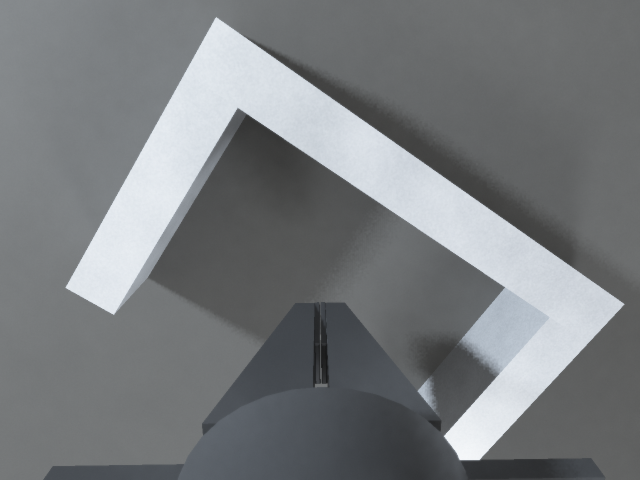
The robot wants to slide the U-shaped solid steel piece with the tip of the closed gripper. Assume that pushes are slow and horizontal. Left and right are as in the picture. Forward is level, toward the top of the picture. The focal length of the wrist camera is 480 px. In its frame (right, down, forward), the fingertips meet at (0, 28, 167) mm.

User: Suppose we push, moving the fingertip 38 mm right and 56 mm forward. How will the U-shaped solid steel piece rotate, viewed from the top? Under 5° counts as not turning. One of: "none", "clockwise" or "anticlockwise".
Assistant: none
